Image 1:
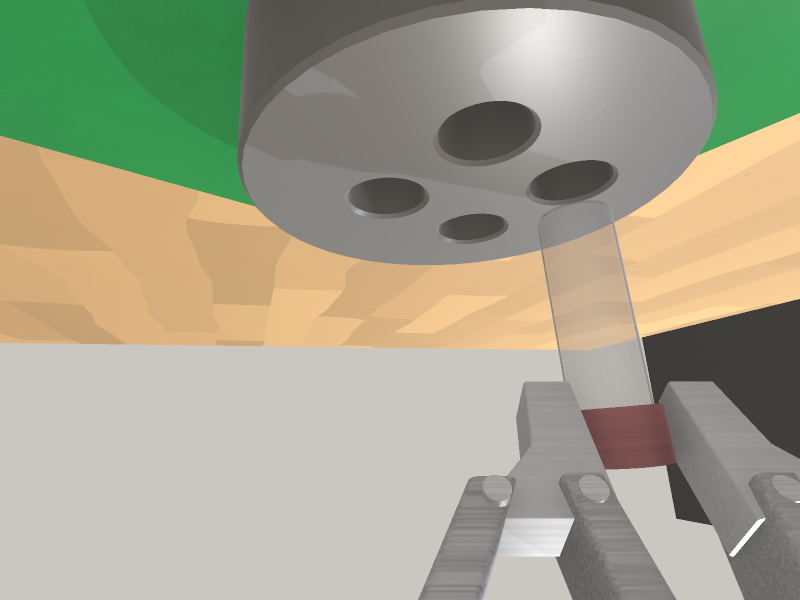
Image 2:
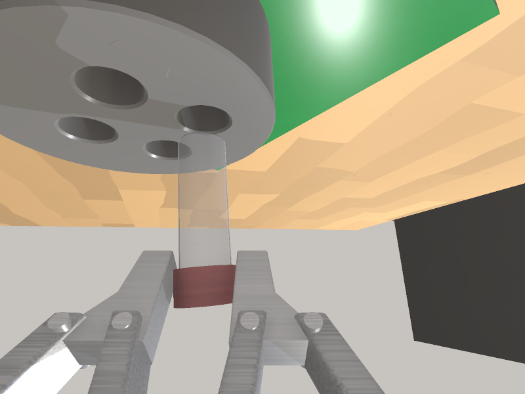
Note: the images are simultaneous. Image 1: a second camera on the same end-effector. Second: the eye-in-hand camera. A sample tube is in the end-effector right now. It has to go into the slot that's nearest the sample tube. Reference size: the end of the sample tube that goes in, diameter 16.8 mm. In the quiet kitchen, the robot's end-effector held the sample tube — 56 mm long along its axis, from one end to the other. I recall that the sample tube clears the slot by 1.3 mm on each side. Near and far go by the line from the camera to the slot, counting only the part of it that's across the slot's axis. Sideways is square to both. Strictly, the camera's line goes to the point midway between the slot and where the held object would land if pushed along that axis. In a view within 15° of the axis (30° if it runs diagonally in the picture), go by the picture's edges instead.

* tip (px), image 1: (572, 215)
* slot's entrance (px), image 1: (570, 184)
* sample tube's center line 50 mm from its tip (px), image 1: (615, 432)
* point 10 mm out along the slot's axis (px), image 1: (577, 222)
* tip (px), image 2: (201, 141)
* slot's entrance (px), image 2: (203, 121)
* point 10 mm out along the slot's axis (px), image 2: (203, 146)
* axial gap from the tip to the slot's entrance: 8.0 mm
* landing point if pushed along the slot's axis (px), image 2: (201, 121)
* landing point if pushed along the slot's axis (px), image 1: (567, 185)
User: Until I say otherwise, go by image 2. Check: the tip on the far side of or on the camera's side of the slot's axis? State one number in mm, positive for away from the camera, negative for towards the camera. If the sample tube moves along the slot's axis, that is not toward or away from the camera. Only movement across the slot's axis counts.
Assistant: 0.4
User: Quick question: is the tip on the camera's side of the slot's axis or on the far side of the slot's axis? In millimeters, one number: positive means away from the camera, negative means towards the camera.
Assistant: 0.4
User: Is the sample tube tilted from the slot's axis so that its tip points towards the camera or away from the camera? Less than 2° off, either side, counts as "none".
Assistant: none
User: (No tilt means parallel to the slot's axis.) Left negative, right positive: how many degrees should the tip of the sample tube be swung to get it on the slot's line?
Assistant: 2°
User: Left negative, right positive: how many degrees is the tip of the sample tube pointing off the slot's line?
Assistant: -2°
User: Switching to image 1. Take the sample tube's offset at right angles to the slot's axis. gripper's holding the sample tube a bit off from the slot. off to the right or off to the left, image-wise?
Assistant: to the left
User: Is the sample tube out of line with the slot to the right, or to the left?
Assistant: left
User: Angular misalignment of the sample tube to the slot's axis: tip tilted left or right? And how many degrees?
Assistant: left, 2°
